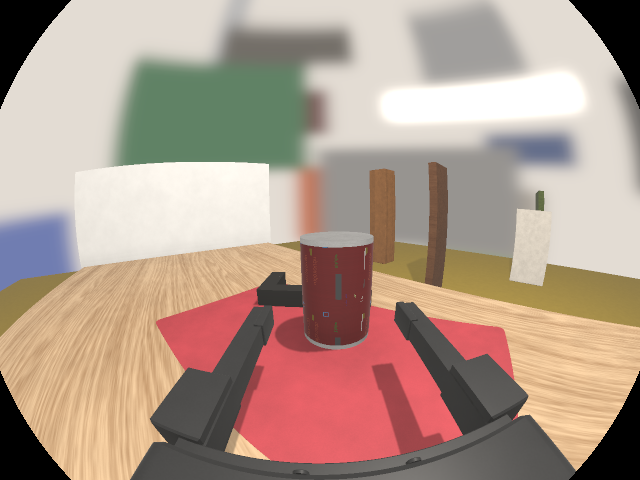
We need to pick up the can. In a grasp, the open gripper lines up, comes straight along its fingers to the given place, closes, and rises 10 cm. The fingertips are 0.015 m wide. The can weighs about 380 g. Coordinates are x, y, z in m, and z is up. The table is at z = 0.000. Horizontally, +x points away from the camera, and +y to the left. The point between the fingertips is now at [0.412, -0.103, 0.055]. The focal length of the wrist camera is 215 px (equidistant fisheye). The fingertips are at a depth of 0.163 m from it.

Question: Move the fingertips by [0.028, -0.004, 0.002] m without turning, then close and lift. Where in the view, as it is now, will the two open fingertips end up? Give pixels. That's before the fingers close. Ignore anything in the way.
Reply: [283, 299] and [389, 296]

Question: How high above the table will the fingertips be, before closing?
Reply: 0.057 m

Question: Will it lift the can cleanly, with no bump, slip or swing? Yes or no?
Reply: No
